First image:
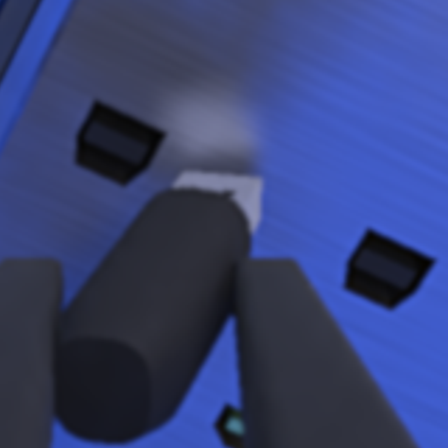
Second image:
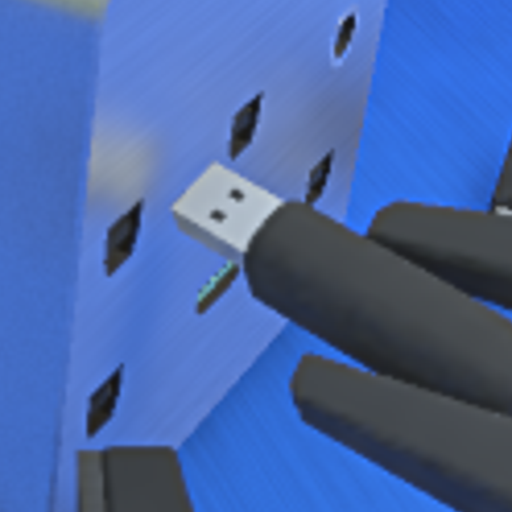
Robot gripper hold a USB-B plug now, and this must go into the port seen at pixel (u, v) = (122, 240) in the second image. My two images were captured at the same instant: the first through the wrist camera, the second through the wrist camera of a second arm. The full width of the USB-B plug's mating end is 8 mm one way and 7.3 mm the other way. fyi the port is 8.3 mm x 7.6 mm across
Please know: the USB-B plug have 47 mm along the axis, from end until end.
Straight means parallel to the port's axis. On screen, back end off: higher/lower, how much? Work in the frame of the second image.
Lower, 8°

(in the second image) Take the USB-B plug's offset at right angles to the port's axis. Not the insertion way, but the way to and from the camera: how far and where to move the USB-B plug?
9.8 mm closer to the camera

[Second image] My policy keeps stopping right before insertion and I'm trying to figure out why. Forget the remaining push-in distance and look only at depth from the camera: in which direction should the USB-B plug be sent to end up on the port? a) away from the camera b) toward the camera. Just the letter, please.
b

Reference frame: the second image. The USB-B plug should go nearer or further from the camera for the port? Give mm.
Nearer, 9.8 mm.

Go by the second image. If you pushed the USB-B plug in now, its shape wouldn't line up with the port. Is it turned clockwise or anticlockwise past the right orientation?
It's turned anticlockwise past it.

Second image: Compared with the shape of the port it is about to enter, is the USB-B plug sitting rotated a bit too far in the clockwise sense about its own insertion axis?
No

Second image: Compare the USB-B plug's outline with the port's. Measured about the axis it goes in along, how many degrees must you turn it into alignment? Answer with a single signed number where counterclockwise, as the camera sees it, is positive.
-27 degrees

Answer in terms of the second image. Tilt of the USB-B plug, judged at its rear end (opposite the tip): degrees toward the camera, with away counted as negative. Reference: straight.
11°

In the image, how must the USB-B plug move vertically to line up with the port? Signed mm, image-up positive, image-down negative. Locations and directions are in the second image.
-7.4 mm

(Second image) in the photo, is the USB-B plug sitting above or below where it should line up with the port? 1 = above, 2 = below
1

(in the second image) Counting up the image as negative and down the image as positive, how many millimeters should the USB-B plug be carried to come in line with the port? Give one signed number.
+7.4 mm
